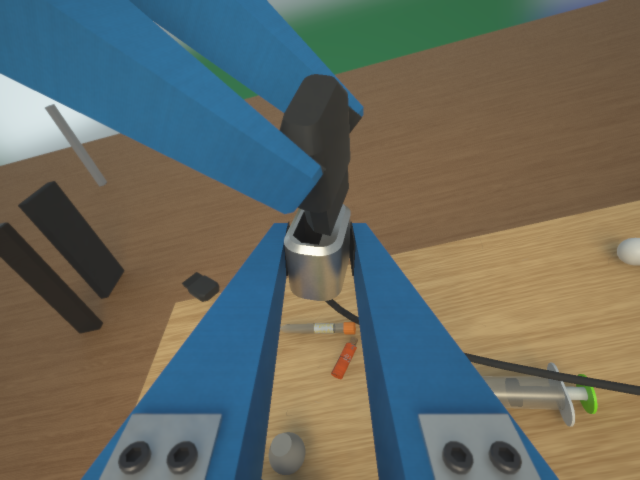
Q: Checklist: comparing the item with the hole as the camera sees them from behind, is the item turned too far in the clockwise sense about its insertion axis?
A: Yes
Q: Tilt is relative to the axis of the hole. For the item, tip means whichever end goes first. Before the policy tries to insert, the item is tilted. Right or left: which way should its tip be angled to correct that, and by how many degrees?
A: Left, 5 degrees
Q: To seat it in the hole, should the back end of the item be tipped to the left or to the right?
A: right
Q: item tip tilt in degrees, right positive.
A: 5
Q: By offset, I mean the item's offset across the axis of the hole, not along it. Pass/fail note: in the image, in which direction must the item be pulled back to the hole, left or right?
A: Left
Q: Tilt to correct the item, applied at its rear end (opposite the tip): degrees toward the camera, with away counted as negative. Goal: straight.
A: -21°
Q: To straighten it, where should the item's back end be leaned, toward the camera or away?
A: It should be leaned away from the camera.
